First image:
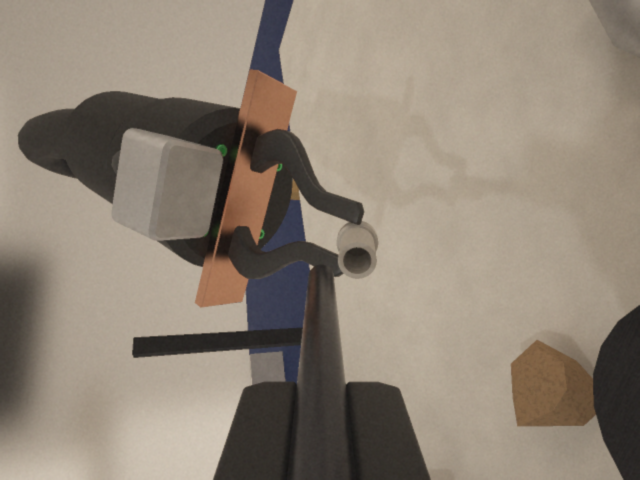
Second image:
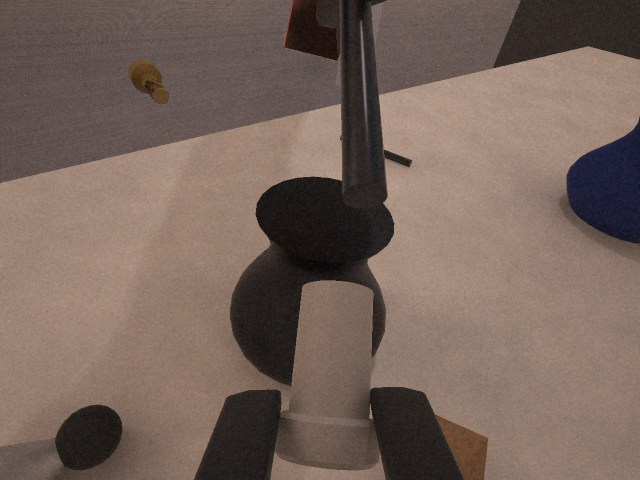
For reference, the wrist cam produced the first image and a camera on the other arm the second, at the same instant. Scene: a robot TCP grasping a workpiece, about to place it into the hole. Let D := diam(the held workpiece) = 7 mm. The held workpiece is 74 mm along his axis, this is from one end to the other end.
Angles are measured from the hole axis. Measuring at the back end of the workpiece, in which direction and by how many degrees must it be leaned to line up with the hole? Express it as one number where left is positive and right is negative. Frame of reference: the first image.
+5°
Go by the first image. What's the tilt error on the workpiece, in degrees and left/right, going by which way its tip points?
5° left
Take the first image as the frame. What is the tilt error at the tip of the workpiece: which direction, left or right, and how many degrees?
Left, 5°
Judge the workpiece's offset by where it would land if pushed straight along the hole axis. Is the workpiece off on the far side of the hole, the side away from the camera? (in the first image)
Yes
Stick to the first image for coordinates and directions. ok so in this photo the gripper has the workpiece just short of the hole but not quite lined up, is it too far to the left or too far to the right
too far to the left
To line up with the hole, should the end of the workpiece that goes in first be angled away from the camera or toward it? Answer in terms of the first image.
toward
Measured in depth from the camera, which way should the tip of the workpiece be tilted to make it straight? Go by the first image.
Toward the camera
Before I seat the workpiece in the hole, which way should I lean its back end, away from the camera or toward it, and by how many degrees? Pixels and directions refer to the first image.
Away from the camera, by 3 degrees.
